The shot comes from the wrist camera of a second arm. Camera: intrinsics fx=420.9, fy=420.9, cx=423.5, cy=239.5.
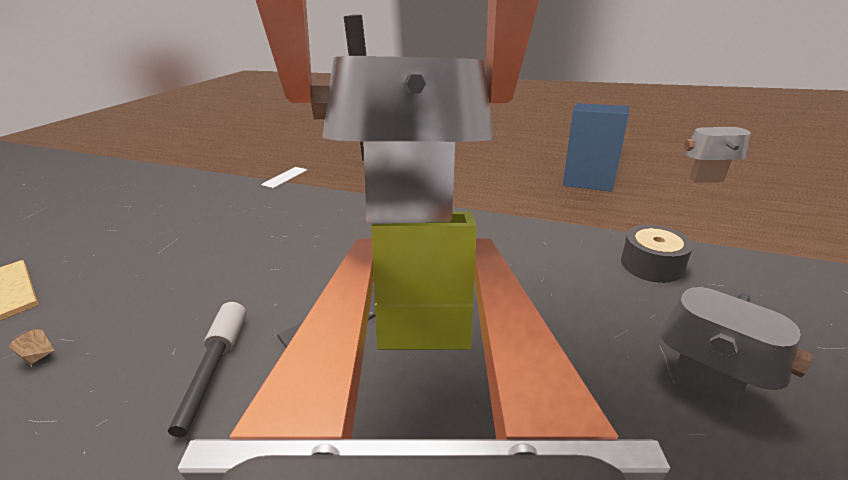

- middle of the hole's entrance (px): (423, 218)
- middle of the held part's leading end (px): (408, 218)
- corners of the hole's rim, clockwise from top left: (383, 213), (464, 213), (467, 223), (380, 223)
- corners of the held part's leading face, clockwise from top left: (369, 215), (445, 214), (449, 222), (368, 223)
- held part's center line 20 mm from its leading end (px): (408, 152)
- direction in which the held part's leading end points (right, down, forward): [-0.02, 0.94, 0.34]
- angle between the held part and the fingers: 3°
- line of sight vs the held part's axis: 73°

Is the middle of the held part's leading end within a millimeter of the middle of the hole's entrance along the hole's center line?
yes
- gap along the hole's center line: 0.4 mm
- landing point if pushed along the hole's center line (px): (408, 219)
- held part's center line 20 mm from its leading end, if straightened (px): (407, 152)

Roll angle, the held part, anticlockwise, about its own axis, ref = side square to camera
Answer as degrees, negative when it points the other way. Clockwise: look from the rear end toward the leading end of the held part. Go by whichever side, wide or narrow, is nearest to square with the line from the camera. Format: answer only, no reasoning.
4

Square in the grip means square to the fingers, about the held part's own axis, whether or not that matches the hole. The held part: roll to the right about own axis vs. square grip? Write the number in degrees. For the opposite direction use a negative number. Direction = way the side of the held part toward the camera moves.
-2

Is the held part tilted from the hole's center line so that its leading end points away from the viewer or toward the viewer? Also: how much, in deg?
1° toward

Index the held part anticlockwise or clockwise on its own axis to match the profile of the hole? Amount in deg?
6° clockwise

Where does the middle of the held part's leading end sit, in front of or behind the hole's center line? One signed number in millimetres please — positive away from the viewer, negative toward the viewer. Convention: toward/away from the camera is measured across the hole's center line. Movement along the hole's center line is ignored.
-1.4
